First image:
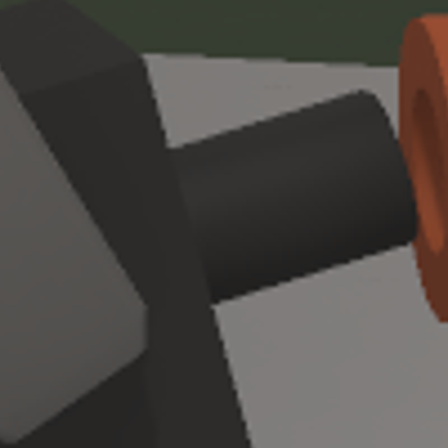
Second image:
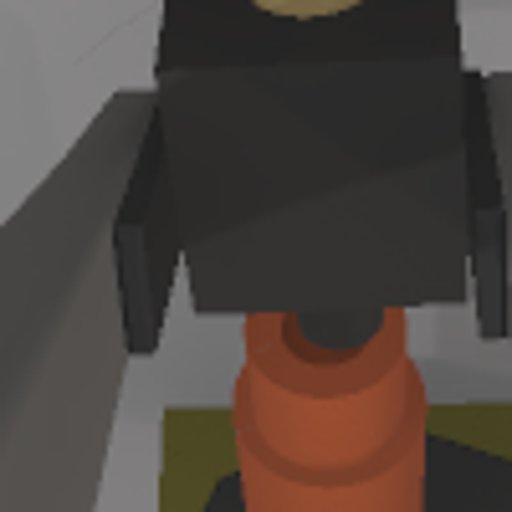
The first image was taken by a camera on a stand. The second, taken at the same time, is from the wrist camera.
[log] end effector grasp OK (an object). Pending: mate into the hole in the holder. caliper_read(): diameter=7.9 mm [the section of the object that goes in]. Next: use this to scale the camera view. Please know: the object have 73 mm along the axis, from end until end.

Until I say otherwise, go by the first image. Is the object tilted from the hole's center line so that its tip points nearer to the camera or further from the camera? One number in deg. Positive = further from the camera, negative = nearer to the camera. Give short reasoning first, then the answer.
If it were straight, the object would be seen about 80° from end-on
It's seen about 80° from end-on
Its tail end leans 80 - 80 = 0°
So: 0
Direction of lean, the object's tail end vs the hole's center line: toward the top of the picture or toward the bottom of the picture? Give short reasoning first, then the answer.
Tip at (391, 164)
10 mm back along its center line: (198, 224)
If it were straight, that would be at (189, 182)
The difference has a component of 42.7 px toward the bottom of the picture
At about 20.63 px/mm, that's 42.7 / 20.63 = 2.1 mm
Its tail end leans asin(2.1 / 10) = 12° that way, so its tip points toward the top of the picture
So: Down
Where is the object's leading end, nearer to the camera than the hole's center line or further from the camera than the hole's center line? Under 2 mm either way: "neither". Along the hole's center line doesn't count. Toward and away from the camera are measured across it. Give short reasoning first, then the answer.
The first image: tip at (391, 164), hole at (428, 170)
The second image: tip at (341, 320), hole at (325, 328)
Let g be the gap along the axis, d the offset away from the first image's camera, and s the offset downward in the first image
s ≈ -0.4 mm
In the first image it looks 1.8 mm out along the axis: 0.98 g + 0.18 d = 1.8
In the second image it looks 1.4 mm across the axis (right is positive): 0.99 d - 0.16 s = 1.4
Solving: g = 1.6 mm, d = 1.3 mm
So: neither
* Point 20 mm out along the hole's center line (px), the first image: (22, 206)
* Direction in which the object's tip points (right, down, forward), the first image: [0.95, -0.28, 0.12]
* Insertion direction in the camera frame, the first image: [0.99, -0.08, 0.09]
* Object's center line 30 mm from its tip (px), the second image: (316, 49)
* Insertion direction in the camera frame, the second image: [-0.05, 0.66, 0.75]
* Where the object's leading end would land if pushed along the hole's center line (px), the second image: (341, 329)
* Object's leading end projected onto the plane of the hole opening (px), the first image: (423, 162)
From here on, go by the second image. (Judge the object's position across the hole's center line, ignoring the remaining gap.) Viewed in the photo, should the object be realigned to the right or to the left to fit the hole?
Left
